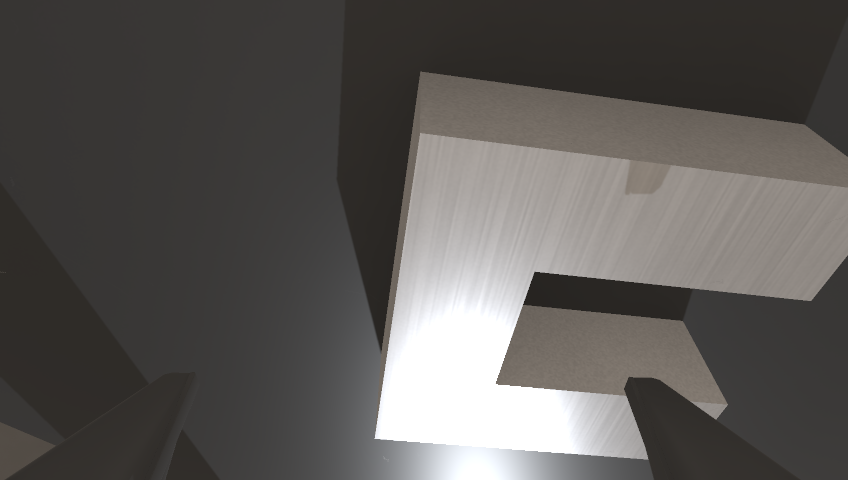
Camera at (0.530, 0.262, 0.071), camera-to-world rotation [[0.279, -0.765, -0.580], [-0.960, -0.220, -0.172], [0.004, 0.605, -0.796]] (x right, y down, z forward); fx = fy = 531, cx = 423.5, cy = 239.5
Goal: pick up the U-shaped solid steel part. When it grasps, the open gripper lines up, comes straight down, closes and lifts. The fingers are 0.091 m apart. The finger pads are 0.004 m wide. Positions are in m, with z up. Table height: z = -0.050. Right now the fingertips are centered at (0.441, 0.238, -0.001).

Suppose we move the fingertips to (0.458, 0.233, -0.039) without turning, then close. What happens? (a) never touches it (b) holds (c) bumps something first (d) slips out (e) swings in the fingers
c

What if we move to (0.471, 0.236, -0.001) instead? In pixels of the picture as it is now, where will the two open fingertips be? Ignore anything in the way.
(215, 274) and (721, 281)
